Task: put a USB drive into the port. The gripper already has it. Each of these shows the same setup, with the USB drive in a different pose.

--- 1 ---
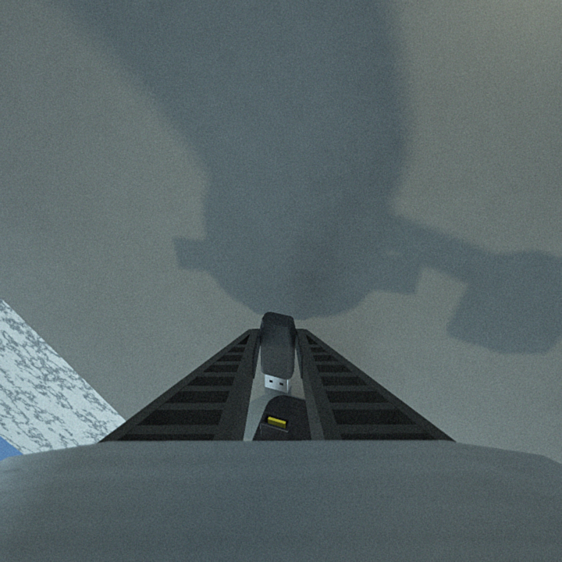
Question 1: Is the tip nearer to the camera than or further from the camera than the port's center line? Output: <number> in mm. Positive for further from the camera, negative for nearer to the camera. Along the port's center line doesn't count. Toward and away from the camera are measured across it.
2.4
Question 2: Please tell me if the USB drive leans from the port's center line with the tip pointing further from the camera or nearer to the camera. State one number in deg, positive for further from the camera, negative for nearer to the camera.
0
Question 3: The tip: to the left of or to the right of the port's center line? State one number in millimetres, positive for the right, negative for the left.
0.7
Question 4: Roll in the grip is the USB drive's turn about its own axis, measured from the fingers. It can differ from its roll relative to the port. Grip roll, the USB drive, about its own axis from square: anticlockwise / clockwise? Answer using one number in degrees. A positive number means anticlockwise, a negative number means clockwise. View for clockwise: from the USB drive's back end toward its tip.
-19
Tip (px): [277, 386]

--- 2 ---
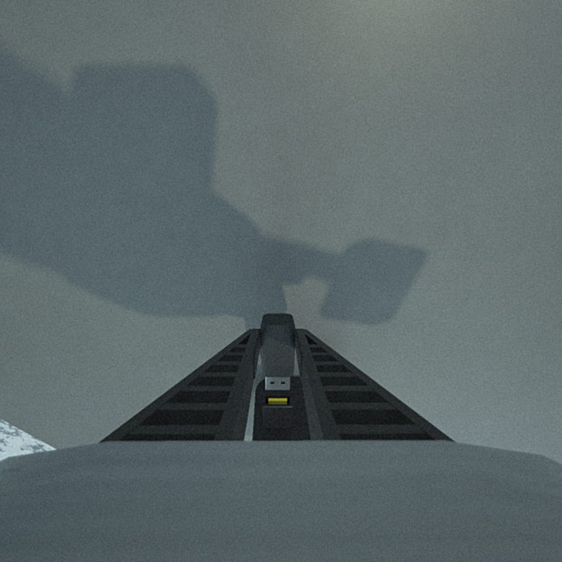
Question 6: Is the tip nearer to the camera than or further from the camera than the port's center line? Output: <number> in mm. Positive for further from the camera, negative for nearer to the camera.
0.0
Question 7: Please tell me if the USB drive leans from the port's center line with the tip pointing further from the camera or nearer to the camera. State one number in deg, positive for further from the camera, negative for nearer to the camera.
0
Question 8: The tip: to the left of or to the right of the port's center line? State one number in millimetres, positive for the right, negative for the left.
0.0
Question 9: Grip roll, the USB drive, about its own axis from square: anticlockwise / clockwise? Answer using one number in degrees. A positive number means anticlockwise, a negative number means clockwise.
0
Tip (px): [277, 386]

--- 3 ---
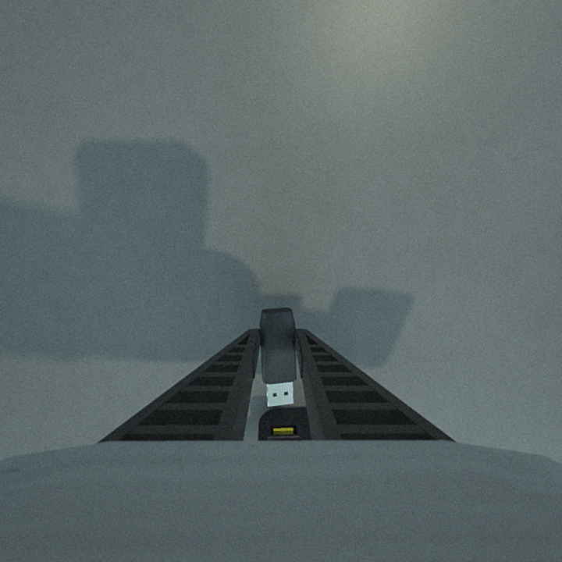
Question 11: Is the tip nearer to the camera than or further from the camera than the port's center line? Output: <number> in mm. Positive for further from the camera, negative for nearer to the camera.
0.6
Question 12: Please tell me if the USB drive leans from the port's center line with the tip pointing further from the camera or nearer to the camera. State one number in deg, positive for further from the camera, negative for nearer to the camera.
-16
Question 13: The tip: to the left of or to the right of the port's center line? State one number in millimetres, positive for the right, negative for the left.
-1.5
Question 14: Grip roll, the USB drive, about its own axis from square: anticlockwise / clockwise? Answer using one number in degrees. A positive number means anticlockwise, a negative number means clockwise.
10
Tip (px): [280, 402]

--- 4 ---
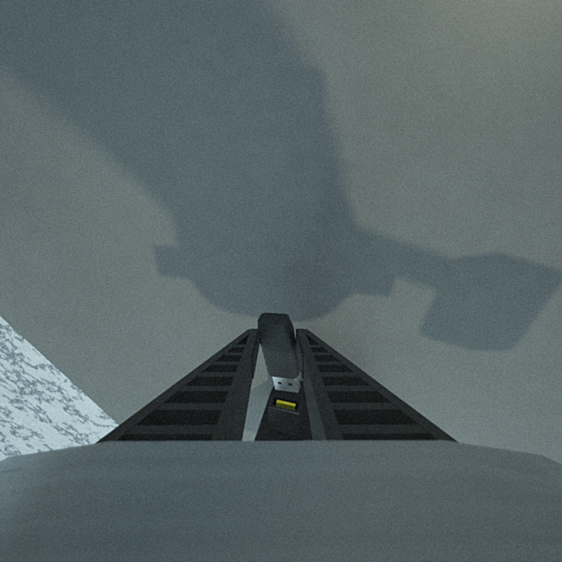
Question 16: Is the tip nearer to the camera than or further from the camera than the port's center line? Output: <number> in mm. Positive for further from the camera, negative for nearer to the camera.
4.2
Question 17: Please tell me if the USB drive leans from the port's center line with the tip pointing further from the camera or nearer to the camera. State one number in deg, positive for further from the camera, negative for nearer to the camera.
-1
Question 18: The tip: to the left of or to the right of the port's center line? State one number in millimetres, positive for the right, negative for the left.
0.9
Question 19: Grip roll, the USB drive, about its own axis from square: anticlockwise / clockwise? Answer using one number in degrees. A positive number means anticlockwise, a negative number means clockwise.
-17
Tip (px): [287, 387]

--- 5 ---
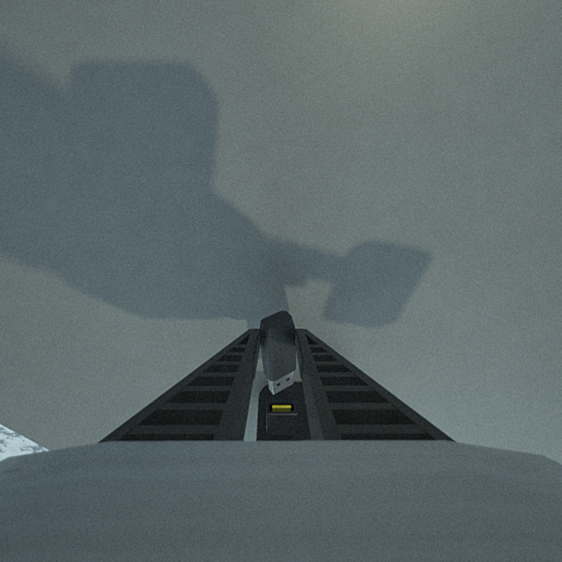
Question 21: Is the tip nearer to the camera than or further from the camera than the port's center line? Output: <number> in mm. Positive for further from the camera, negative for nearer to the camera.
3.8
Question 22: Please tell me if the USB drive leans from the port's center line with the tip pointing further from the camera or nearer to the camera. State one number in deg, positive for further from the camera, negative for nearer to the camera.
0
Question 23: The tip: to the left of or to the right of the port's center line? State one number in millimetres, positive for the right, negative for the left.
-0.2
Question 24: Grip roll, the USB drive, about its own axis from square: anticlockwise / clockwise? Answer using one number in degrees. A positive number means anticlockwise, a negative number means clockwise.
31
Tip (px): [281, 386]

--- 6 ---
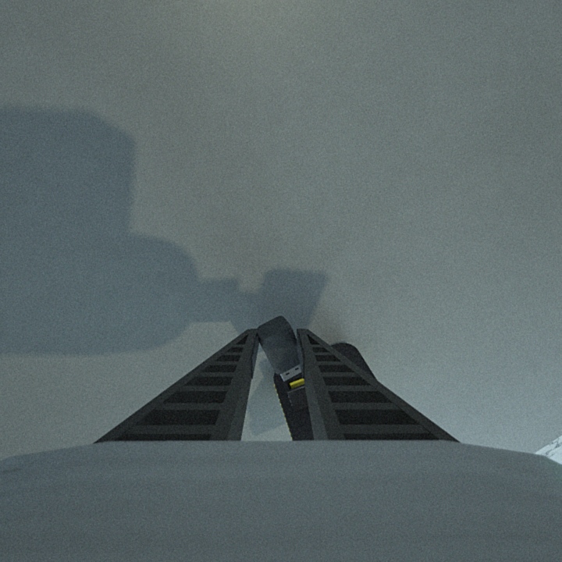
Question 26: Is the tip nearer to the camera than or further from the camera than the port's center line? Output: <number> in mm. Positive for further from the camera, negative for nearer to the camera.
-0.7
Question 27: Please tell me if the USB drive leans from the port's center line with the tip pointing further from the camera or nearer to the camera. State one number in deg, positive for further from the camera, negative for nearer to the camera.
11
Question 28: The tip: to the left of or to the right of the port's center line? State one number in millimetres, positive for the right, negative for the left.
-1.7
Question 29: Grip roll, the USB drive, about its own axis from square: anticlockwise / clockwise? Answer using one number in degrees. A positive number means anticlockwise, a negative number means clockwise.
24
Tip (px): [292, 372]

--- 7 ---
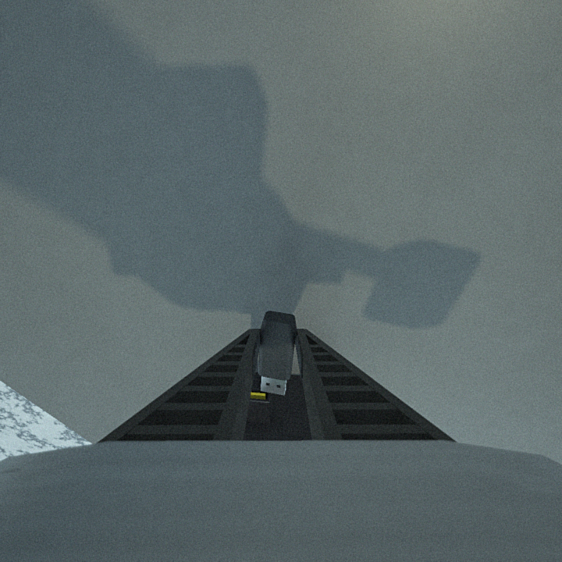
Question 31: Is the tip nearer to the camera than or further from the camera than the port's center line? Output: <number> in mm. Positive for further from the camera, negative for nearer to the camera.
-6.0
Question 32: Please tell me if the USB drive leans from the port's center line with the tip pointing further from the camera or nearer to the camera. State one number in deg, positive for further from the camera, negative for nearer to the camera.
-4
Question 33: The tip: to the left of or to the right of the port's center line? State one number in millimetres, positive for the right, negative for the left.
9.0
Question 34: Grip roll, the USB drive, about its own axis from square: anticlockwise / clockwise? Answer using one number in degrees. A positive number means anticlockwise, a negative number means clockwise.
-11
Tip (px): [273, 390]

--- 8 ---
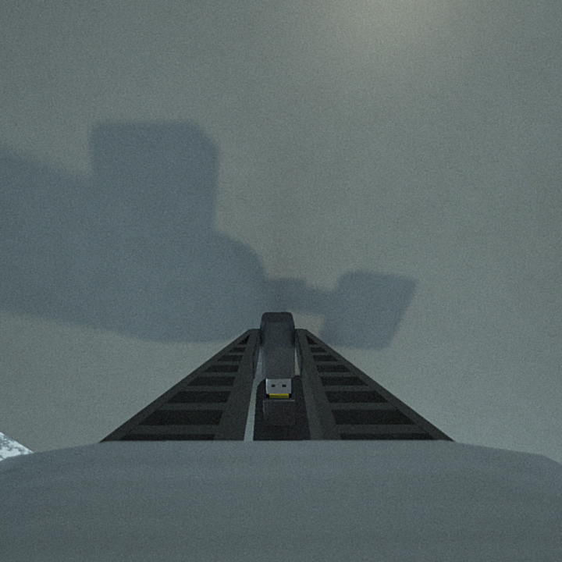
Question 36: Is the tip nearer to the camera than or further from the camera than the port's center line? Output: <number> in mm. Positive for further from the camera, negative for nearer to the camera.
-0.1
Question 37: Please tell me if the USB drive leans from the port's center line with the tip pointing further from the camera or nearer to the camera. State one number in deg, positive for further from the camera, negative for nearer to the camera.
0
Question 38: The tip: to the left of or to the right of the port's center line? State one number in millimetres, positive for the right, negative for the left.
0.0
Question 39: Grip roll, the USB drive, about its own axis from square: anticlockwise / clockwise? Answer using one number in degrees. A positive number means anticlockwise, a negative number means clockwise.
0
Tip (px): [278, 390]
